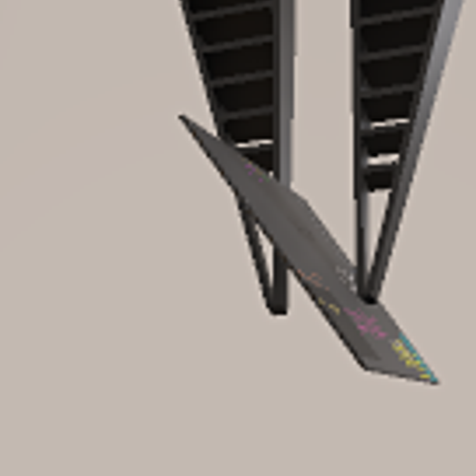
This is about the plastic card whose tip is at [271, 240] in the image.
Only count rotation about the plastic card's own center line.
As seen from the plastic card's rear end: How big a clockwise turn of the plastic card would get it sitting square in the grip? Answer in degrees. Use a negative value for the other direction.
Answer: -32
